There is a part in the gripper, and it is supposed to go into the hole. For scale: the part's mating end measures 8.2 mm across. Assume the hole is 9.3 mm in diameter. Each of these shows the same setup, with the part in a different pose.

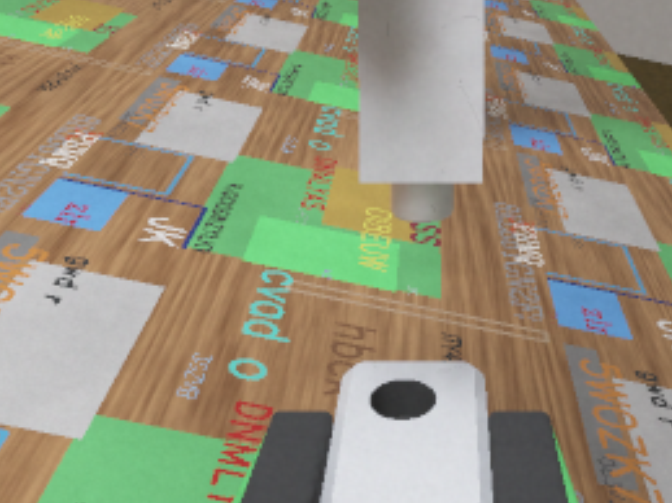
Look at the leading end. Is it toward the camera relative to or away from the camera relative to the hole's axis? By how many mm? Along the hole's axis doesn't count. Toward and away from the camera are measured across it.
Toward, 4.7 mm
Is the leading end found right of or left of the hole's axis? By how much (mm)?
Right, 2.7 mm
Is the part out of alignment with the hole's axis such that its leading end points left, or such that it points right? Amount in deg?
0 deg
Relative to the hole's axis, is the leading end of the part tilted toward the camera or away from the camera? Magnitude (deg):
Toward, 1 deg

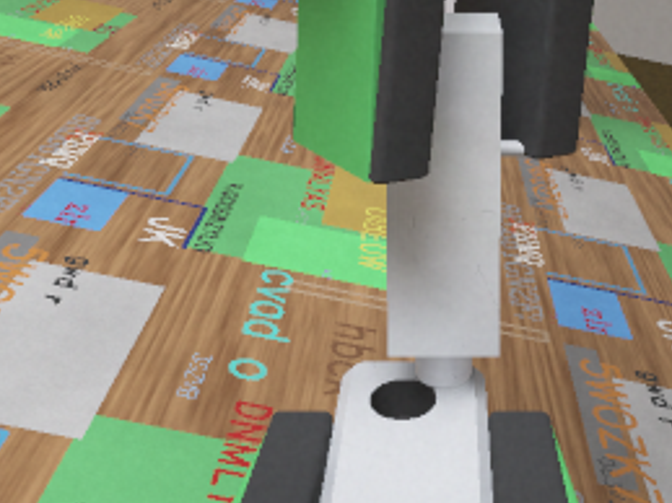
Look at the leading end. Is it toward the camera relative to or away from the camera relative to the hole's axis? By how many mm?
Away, 4.3 mm
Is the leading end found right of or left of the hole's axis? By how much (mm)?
Right, 5.7 mm
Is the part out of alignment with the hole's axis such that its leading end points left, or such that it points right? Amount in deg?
0 deg
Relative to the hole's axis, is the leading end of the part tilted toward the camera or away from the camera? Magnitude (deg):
0 deg

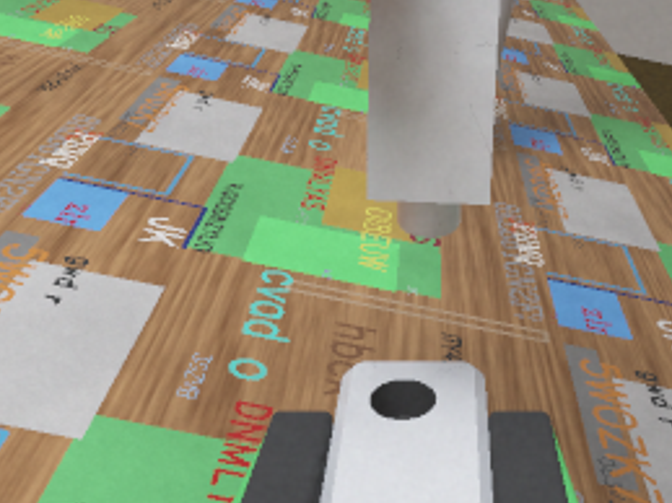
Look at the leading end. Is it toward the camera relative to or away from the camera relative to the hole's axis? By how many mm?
Toward, 4.6 mm
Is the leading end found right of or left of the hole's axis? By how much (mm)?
Right, 3.5 mm
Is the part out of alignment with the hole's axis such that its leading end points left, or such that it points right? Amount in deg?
Left, 2 deg
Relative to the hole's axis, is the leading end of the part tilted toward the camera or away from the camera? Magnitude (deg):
Away, 5 deg

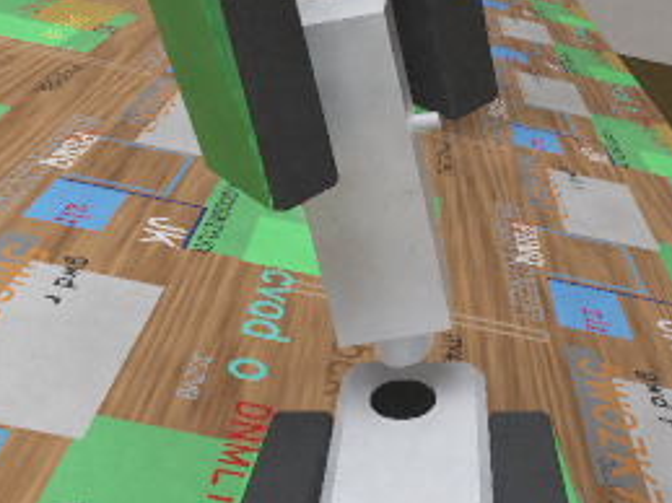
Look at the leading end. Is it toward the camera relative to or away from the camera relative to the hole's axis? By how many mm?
Away, 1.3 mm
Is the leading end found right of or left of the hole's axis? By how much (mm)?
Right, 0.3 mm
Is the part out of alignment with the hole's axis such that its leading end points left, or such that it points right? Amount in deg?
Right, 11 deg
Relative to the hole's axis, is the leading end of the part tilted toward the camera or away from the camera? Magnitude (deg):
Away, 7 deg

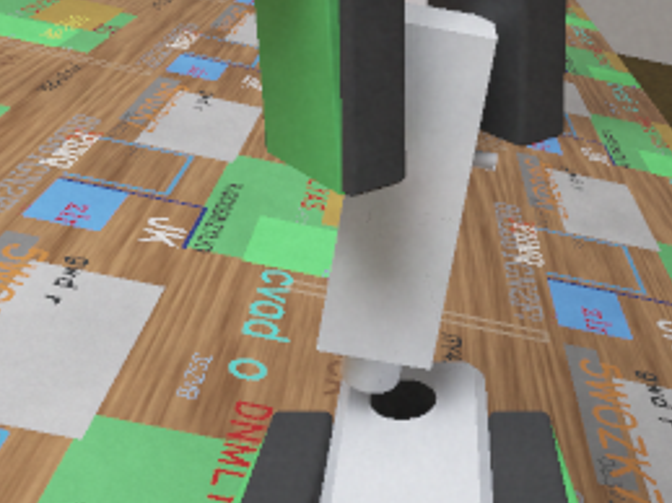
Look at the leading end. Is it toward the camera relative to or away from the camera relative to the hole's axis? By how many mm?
Toward, 0.7 mm
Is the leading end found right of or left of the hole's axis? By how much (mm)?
Left, 4.6 mm
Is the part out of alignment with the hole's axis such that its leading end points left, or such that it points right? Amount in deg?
Left, 11 deg
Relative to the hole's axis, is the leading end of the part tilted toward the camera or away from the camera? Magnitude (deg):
Away, 1 deg

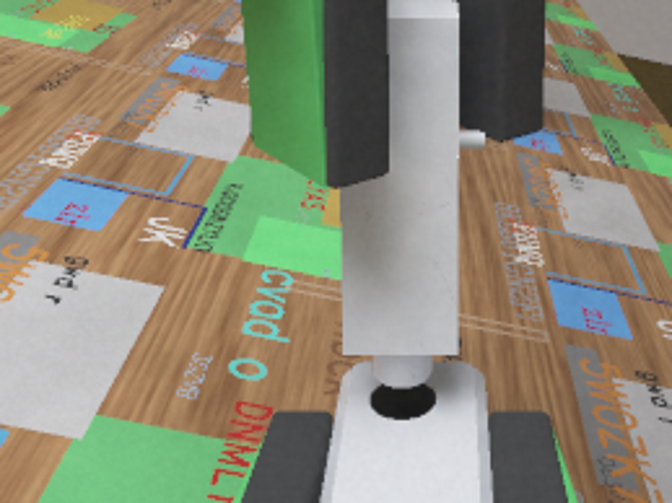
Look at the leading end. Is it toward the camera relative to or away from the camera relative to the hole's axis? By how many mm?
0.0 mm
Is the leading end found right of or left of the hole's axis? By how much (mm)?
0.0 mm
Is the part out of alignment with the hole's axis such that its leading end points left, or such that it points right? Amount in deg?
0 deg
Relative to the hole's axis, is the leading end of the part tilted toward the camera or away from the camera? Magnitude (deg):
0 deg

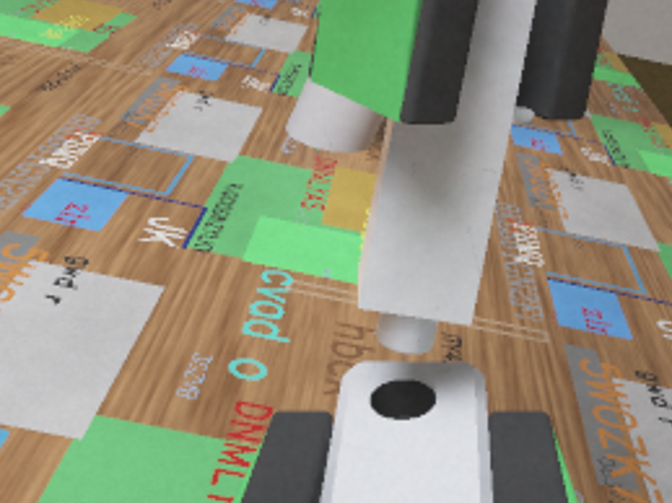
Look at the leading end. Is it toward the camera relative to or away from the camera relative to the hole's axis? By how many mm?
Toward, 0.3 mm
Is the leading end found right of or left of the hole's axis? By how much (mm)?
Right, 0.3 mm
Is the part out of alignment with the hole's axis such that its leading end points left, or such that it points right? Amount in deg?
Left, 11 deg
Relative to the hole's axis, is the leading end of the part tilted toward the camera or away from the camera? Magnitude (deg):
Toward, 5 deg
